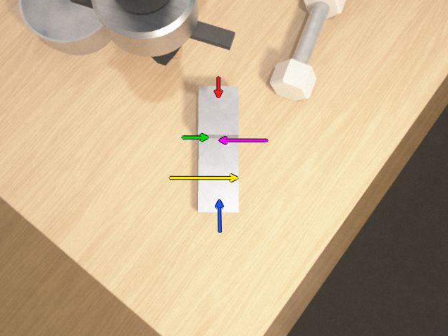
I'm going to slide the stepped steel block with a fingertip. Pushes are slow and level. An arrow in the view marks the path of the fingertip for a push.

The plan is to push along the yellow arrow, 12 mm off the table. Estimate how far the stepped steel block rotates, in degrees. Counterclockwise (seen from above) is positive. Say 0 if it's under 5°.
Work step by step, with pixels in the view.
The push goes from [170, 177] to [236, 177].
In the view, it goes mostly right.
The center of mass is at [218, 139].
The push's line passes below the center of mass.
Pushing right, below the center of mass, turns it counterclockwise.
Answer: 34
